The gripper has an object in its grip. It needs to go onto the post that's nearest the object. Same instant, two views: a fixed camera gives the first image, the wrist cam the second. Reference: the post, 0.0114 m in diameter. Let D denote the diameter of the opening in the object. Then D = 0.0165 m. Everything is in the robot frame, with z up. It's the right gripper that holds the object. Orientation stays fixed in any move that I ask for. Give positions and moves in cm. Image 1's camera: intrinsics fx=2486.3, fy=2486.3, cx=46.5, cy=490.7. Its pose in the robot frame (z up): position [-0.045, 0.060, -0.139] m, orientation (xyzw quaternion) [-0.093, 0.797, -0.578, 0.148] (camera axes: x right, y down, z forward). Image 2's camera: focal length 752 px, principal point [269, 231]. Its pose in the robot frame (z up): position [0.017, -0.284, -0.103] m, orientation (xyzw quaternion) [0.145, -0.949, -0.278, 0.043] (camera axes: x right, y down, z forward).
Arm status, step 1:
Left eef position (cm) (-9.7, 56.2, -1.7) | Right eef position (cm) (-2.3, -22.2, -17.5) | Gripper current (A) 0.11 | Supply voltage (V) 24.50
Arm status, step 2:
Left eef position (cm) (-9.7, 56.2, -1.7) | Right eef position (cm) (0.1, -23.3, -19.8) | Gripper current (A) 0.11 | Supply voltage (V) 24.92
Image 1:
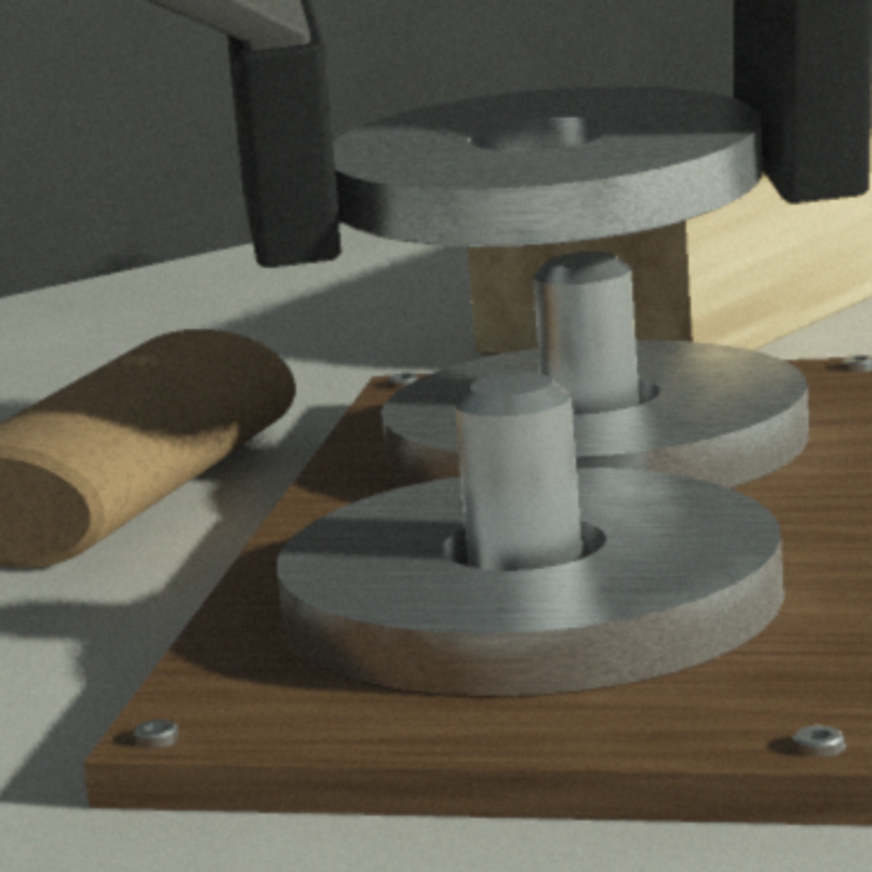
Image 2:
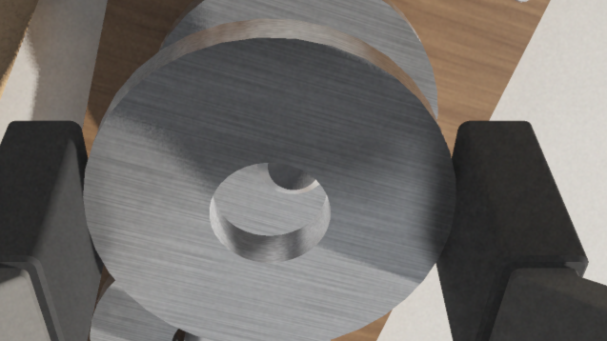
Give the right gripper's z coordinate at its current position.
-19.8
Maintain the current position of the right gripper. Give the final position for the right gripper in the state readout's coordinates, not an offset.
(0.1, -23.3, -19.8)
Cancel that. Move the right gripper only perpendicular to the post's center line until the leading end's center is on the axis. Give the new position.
(-0.3, -23.3, -19.8)
